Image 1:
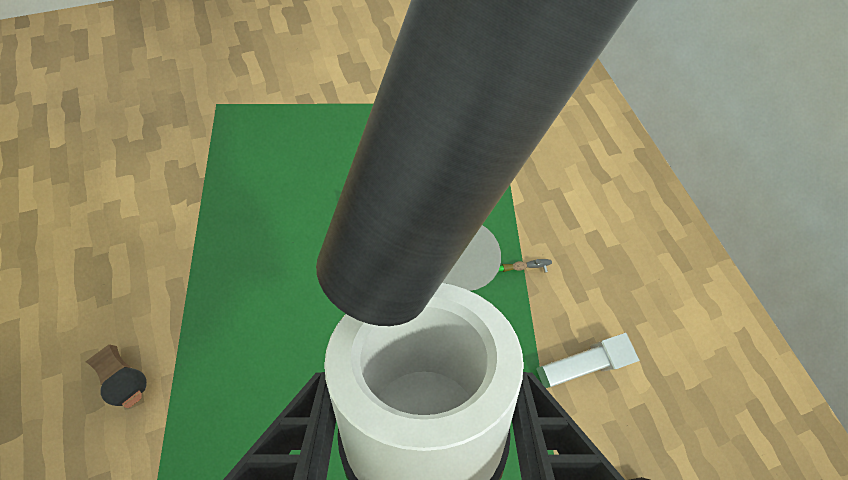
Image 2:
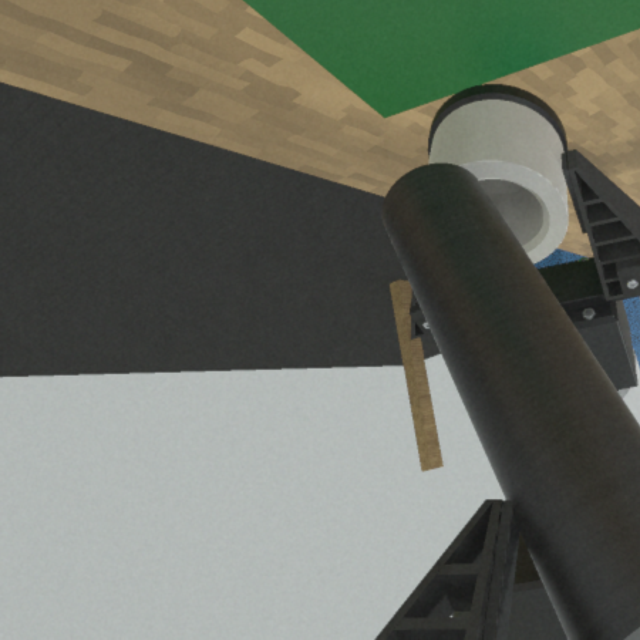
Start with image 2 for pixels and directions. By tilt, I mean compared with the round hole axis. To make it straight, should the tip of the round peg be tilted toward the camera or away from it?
The tip should be tilted 7° toward the camera.
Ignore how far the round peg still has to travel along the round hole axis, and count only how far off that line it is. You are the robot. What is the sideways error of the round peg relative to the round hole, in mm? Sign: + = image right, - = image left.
-18 mm
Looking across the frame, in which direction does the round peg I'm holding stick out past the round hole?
To the left.
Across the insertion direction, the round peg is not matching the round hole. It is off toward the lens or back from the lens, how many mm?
Toward the lens, 10 mm.
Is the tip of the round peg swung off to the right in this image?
No.
